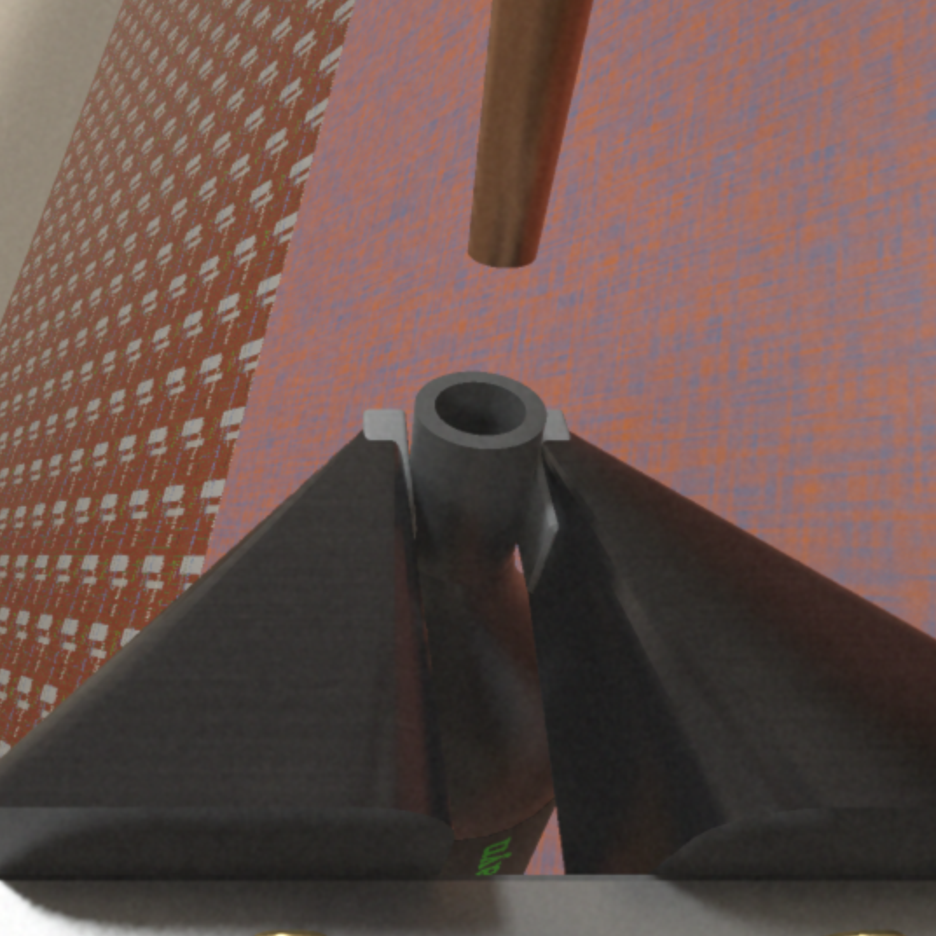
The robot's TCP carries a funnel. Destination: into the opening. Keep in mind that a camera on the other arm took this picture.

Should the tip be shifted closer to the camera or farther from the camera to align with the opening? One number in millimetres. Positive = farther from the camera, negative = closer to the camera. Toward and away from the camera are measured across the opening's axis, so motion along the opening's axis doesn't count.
3.3
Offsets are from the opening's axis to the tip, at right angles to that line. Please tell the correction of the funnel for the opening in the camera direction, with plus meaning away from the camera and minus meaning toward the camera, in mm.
+3.3 mm
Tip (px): [501, 253]
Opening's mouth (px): [480, 407]
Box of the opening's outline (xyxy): [434, 382, 526, 435]
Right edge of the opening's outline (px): [526, 413]
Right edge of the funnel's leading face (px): [536, 256]
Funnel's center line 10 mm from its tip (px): [523, 115]
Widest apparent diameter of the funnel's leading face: 69 px
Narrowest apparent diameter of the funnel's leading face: 29 px
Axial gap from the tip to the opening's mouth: 17.3 mm
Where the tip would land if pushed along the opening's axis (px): [473, 427]
